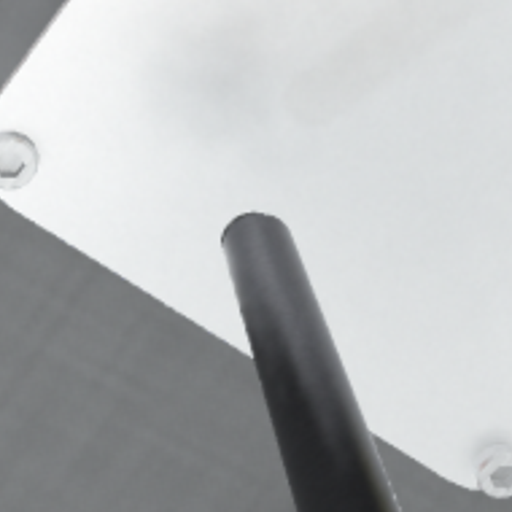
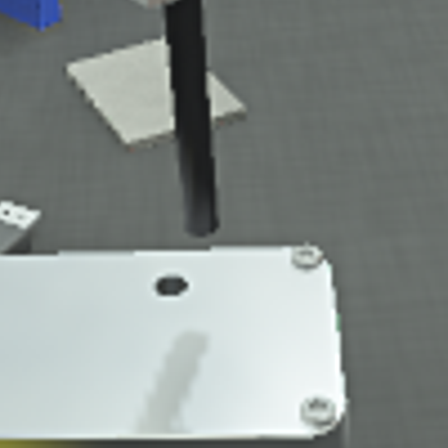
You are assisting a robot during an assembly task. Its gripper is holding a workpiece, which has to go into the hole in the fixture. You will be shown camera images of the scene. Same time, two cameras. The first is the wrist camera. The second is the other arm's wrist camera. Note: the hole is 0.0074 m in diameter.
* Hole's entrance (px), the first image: (252, 240)
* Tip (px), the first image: (257, 245)
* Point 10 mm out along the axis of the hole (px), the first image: (265, 281)
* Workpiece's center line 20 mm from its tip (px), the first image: (293, 351)
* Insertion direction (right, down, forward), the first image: [-0.02, -0.31, 0.95]
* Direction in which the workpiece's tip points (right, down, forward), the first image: [-0.02, -0.31, 0.95]
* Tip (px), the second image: (201, 226)
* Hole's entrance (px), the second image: (170, 285)
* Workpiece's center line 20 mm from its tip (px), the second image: (194, 144)
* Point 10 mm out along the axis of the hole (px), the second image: (167, 249)
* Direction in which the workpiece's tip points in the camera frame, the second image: [0.12, 0.85, 0.52]
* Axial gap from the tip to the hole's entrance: 20.7 mm
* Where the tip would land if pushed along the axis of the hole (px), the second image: (208, 304)
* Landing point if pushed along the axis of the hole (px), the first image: (229, 162)
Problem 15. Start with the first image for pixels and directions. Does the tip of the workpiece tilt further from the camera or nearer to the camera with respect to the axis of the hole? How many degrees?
0 deg
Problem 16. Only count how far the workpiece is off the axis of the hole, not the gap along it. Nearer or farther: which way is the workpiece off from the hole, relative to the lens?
Nearer
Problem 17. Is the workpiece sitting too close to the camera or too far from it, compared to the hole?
Too close
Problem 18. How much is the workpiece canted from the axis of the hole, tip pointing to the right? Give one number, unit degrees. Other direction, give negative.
0
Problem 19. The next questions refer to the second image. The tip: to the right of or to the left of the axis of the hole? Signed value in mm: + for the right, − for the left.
7.6
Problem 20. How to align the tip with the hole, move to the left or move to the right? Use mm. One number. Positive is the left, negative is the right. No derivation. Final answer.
7.6
